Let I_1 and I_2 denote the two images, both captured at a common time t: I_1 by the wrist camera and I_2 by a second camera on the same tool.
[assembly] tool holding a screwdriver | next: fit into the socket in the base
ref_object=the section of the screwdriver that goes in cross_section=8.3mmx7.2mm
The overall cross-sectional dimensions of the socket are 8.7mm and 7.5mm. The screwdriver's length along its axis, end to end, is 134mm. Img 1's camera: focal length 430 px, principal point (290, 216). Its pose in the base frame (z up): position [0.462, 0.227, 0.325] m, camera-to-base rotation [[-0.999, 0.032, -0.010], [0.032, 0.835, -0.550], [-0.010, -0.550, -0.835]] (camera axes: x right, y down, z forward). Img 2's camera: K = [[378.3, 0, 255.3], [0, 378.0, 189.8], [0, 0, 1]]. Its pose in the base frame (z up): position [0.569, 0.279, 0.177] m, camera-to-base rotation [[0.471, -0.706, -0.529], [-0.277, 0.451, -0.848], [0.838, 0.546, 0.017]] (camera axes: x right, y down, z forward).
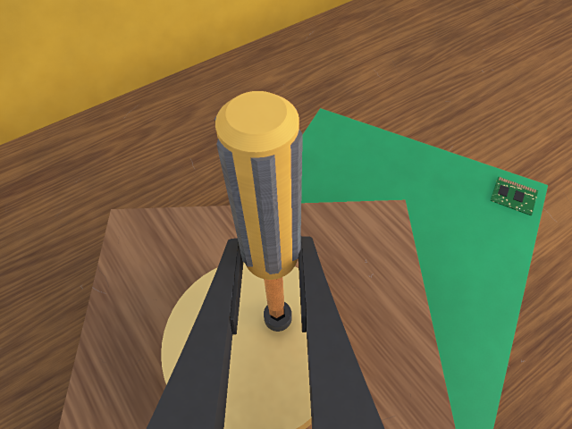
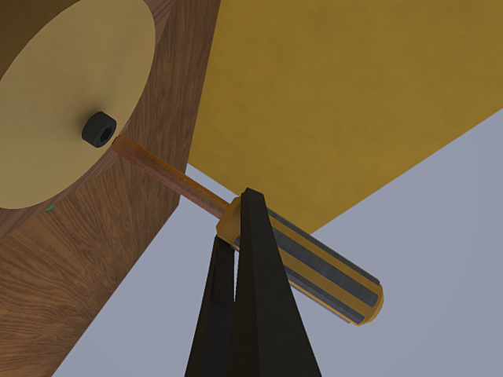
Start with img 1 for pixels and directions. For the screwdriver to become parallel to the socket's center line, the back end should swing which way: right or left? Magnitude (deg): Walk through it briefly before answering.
Tip at (276, 310)
50 mm back along its center line: (272, 265)
If it were straight, that would be at (272, 265)
The difference has a component of 0.0 px right
At about 2.45 px/mm, that's 0.0 / 2.45 = 0.0 mm
Its back end leans asin(0.0 / 50) = 0° that way
So: 0 deg
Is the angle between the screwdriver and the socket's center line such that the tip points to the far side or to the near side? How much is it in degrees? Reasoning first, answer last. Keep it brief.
Tip at (276, 310)
50 mm back along its center line: (272, 265)
If it were straight, that would be at (272, 265)
The difference has a component of 0.0 px to the far side
At about 2.19 px/mm, that's 0.0 / 2.19 = 0.0 mm
Its back end leans asin(0.0 / 50) = 0° that way
So: 0 deg
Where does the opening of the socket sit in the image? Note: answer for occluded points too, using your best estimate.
(277, 313)
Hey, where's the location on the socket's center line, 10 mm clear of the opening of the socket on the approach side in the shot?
(276, 306)
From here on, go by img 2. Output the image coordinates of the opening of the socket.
(106, 134)
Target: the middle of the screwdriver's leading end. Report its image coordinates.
(116, 141)
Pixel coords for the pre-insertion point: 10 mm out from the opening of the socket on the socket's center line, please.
(125, 146)
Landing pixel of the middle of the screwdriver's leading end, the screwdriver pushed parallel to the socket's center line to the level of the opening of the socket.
(105, 134)
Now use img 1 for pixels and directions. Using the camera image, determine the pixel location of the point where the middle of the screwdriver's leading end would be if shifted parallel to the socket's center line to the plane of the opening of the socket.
(277, 314)
